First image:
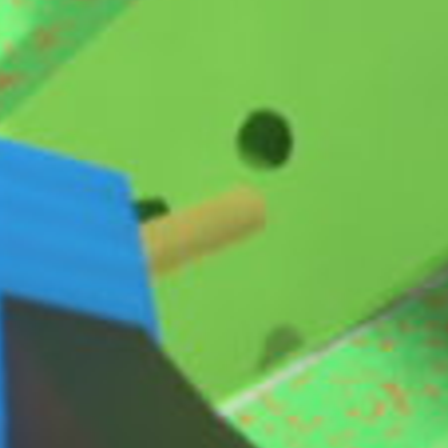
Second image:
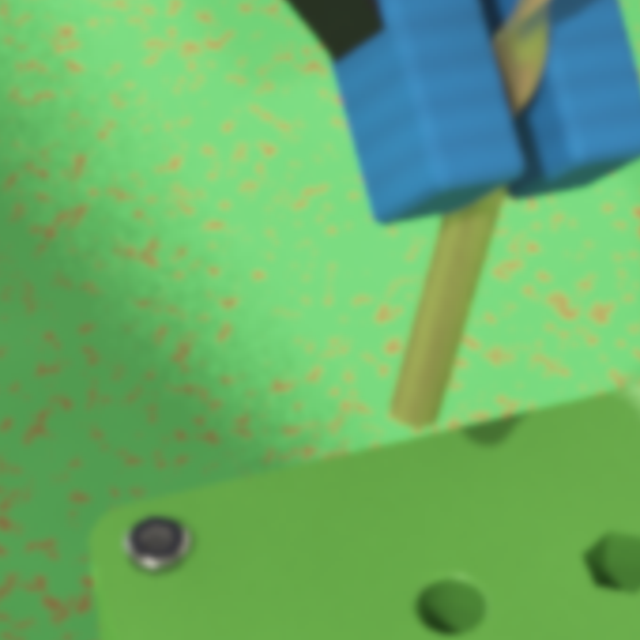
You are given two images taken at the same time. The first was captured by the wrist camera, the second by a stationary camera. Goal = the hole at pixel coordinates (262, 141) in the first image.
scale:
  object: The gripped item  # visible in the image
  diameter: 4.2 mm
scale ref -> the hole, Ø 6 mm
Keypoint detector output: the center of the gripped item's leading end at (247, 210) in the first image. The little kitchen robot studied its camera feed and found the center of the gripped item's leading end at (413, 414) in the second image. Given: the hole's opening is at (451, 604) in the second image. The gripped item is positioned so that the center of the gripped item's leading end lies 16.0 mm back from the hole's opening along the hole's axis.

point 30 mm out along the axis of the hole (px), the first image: (103, 134)
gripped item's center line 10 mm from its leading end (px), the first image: (176, 241)
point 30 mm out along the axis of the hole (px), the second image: (459, 365)
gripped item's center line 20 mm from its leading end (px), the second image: (469, 219)
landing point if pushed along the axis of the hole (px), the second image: (411, 537)
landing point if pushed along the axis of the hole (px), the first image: (313, 204)
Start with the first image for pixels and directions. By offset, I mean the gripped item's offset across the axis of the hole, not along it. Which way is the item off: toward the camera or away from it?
Toward the camera, 5.1 mm.
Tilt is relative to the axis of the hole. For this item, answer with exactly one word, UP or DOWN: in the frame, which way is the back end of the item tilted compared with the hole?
DOWN
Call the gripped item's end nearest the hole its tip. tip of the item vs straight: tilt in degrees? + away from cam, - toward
-9.2°
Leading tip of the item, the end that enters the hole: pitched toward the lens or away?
Toward the lens
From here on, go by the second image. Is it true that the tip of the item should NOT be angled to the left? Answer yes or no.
yes
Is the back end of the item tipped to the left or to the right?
right
